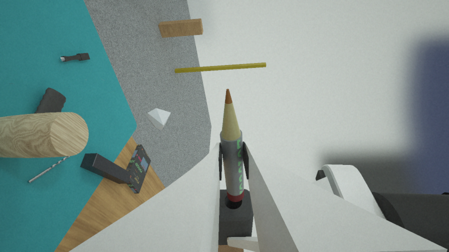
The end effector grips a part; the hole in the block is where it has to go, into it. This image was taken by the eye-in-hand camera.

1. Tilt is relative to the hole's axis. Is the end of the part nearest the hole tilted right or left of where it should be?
right
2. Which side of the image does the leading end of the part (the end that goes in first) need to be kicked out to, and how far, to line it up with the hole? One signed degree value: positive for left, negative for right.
2.0°
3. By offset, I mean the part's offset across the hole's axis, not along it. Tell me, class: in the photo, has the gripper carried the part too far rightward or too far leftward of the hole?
It has carried it too far rightward.
